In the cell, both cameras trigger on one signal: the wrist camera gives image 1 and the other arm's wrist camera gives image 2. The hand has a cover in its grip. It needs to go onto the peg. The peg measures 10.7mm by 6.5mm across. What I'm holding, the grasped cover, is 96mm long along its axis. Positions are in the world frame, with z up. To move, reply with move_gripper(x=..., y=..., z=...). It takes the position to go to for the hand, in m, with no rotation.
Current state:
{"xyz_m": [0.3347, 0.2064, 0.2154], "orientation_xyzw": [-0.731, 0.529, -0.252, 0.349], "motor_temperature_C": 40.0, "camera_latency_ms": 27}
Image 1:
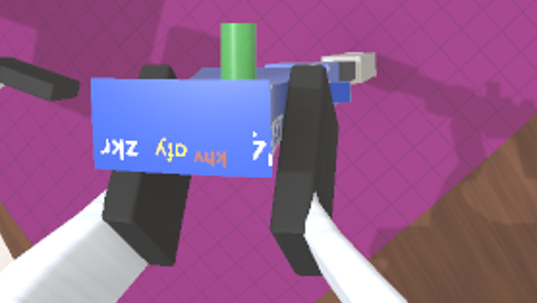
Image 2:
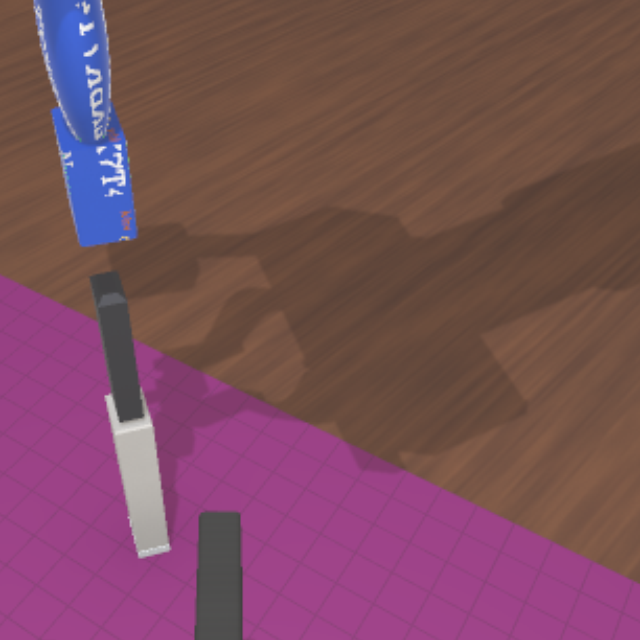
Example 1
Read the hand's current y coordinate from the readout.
0.2064
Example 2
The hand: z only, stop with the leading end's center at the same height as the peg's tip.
move_gripper(x=0.3347, y=0.2064, z=0.1993)
